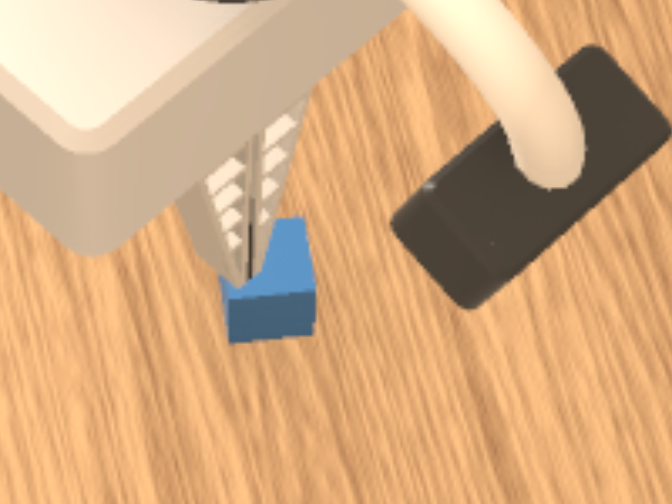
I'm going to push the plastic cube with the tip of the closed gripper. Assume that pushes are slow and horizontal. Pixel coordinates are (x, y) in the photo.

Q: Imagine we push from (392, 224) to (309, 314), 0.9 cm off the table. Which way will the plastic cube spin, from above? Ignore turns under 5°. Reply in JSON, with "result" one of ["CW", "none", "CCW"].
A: {"result": "CW"}
